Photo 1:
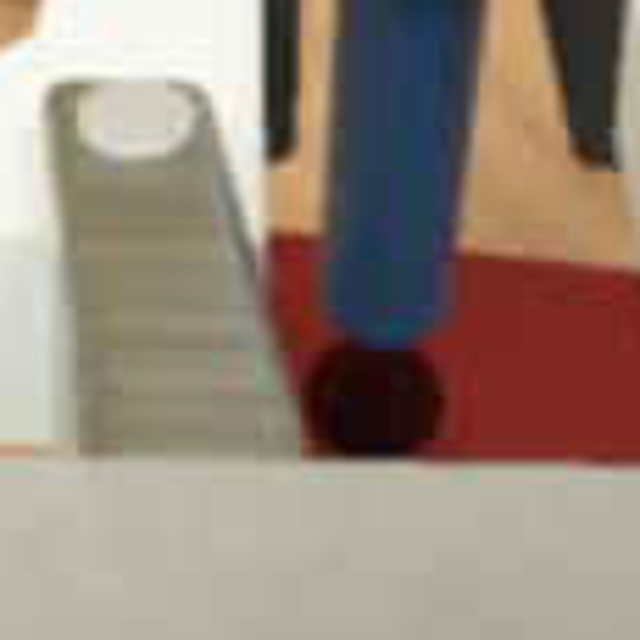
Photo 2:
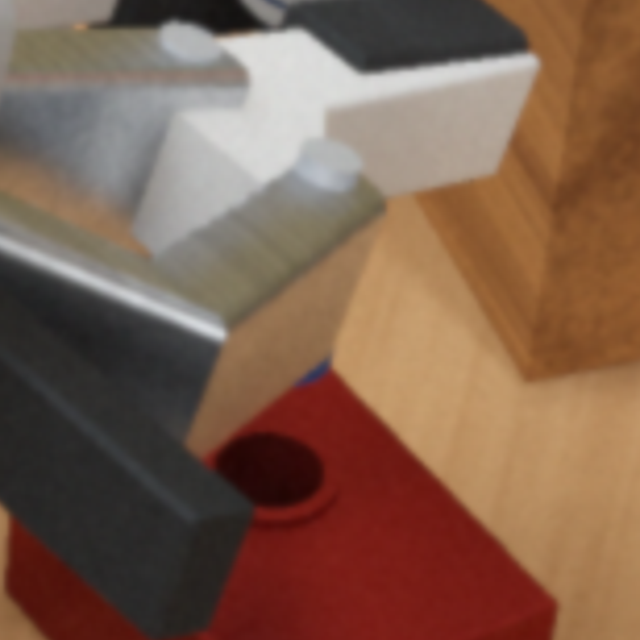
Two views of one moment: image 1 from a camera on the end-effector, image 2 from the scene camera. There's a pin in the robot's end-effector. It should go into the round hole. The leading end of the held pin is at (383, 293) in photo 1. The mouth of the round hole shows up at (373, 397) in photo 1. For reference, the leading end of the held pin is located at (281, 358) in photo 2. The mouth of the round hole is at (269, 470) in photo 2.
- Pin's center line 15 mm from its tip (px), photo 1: (397, 146)
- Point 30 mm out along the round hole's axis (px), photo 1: (399, 114)
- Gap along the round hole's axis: 12.2 mm
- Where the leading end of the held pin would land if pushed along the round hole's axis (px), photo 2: (268, 470)
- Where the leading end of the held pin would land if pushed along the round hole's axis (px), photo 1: (373, 399)
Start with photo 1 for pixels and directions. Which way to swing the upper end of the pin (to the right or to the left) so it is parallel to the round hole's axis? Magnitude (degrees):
0°
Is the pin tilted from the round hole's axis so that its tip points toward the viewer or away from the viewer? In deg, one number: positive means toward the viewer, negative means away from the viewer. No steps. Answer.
0
